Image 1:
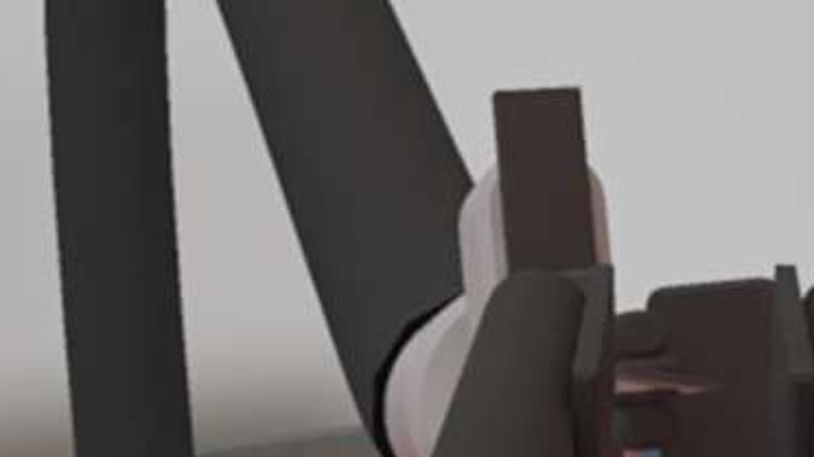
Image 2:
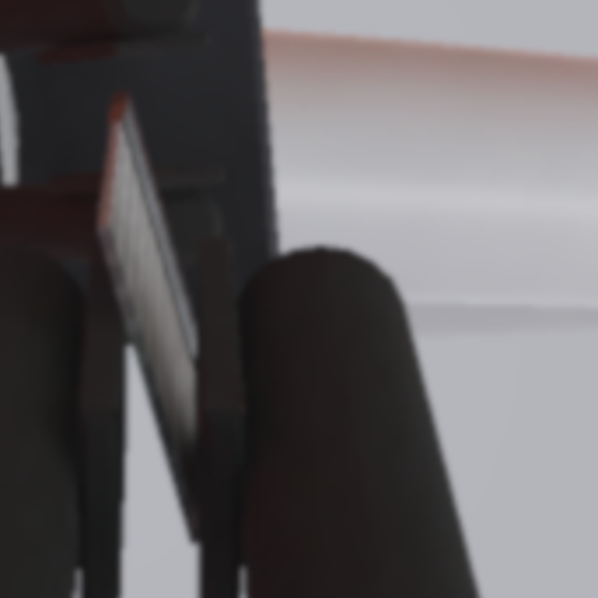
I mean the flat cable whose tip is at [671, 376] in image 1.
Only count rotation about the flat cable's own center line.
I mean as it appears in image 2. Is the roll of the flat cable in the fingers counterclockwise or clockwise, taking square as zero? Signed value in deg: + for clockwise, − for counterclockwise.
-16
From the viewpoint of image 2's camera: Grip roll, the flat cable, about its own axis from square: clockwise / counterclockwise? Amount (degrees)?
Counterclockwise, 16°
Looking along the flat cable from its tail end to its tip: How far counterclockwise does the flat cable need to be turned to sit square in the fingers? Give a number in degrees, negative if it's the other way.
-16
